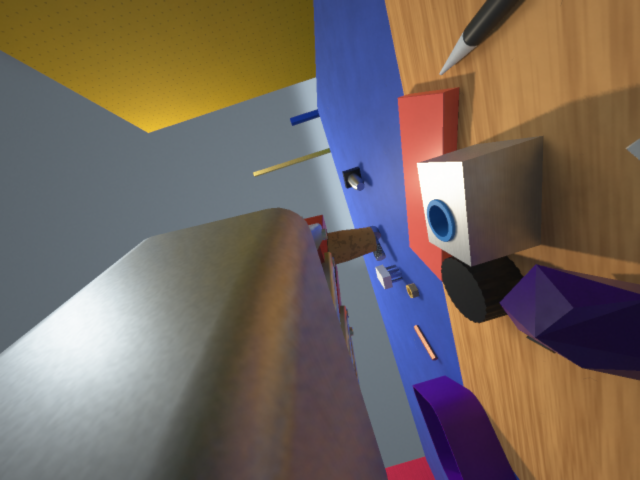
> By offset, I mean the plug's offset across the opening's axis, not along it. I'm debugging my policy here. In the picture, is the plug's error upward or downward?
Upward
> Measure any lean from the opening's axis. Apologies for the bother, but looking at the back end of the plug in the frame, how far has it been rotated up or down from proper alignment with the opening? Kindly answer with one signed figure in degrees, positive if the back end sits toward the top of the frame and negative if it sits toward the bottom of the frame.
+3.8°
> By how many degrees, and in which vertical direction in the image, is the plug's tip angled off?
3.8° down
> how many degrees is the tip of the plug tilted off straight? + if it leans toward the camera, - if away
-2.8°
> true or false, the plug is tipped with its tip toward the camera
false
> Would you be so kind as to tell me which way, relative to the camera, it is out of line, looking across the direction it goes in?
Away from the camera
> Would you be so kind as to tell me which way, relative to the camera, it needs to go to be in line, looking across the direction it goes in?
Toward the camera
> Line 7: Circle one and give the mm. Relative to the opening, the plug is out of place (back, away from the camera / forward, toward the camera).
Back, away from the camera, 3.5 mm
